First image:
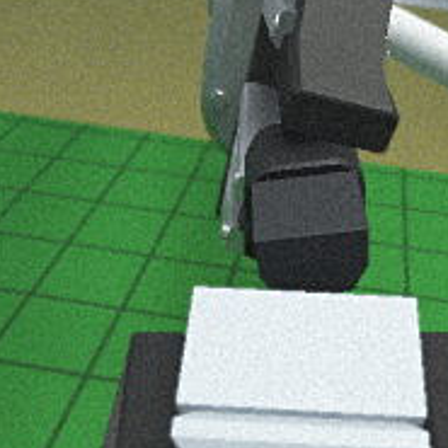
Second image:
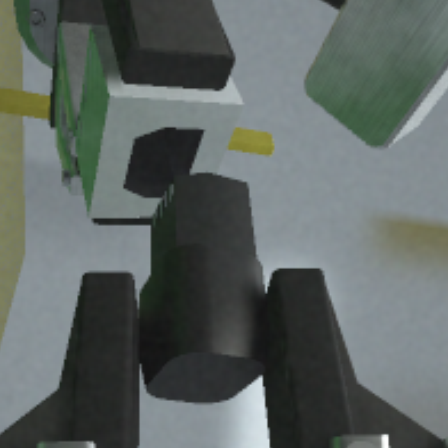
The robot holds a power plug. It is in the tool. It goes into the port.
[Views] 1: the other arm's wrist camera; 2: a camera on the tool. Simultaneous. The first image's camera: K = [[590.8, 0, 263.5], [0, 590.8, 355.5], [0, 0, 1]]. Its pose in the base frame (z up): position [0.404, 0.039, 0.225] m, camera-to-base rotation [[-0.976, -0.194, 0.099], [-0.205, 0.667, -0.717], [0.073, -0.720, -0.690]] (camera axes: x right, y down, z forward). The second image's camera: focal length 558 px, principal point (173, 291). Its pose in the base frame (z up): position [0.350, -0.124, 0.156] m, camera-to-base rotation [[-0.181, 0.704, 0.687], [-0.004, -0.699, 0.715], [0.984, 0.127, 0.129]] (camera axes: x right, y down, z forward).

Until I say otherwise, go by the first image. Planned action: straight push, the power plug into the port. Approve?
No. Swing the power plug's back end 5° to the right and 11° nearer to the camera, pivoting on its leading end. Turn it 7° anticlockwise, as seen from its back end. Shift the power plug 1.8 mm to the left and 3.2 mm further from the camera. Then guide it straight in.
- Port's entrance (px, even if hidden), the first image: (299, 342)
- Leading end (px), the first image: (313, 266)
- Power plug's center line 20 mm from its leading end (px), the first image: (304, 197)
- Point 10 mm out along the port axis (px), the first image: (301, 290)
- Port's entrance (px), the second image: (161, 165)
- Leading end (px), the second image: (194, 204)
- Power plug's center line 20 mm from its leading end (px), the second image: (199, 297)
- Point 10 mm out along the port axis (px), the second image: (172, 201)
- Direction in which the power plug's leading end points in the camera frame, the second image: [-0.02, -0.85, 0.53]
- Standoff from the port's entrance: 12.3 mm
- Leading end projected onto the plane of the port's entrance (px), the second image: (178, 159)
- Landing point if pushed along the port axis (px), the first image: (311, 330)
